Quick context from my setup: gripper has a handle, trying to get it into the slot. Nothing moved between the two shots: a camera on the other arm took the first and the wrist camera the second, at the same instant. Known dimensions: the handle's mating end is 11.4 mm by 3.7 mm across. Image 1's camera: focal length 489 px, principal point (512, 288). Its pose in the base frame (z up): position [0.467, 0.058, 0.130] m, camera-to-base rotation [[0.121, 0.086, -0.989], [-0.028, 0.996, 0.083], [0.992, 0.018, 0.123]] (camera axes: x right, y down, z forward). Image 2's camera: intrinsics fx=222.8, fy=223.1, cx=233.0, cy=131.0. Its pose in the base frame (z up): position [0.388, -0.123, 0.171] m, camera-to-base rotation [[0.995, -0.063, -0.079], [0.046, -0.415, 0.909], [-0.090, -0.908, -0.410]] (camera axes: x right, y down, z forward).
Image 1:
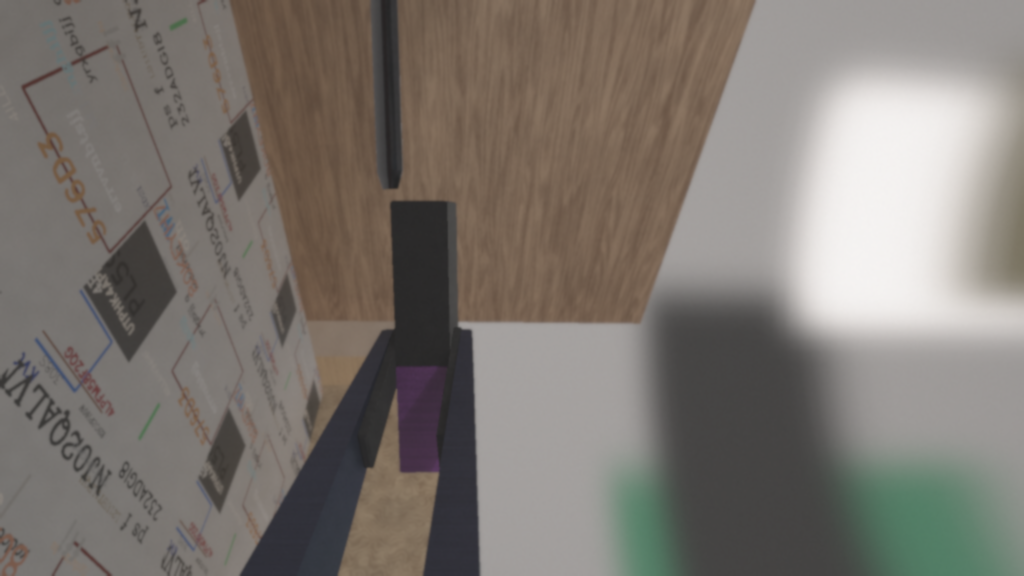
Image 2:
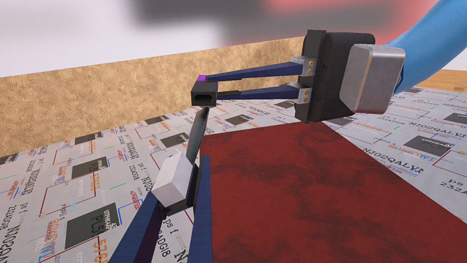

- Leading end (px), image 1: (390, 189)
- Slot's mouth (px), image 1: (426, 201)
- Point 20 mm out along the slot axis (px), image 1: (423, 110)
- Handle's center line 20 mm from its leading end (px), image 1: (387, 97)
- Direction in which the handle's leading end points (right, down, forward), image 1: [0.00, 0.99, 0.16]
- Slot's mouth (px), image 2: (203, 99)
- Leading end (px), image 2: (203, 109)
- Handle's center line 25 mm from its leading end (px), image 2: (200, 122)
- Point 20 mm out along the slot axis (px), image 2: (200, 107)
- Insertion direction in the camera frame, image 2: [-0.03, -0.44, 0.90]
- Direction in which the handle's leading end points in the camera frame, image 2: [-0.03, -0.44, 0.90]
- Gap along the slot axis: 2.7 mm
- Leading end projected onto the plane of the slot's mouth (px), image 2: (203, 108)
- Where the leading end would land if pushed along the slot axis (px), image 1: (390, 201)
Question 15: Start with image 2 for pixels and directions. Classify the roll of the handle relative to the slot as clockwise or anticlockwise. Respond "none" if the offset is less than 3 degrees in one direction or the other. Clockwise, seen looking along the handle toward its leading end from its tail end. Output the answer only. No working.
Anticlockwise
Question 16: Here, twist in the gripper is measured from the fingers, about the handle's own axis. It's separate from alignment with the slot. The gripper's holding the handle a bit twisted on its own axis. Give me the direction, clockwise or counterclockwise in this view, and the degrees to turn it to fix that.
Clockwise, 28°
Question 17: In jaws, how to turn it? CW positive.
+28°
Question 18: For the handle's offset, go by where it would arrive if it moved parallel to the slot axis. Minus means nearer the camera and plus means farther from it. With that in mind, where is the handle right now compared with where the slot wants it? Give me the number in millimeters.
+7.8 mm
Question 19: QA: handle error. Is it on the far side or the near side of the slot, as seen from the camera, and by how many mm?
Far side, 7.8 mm
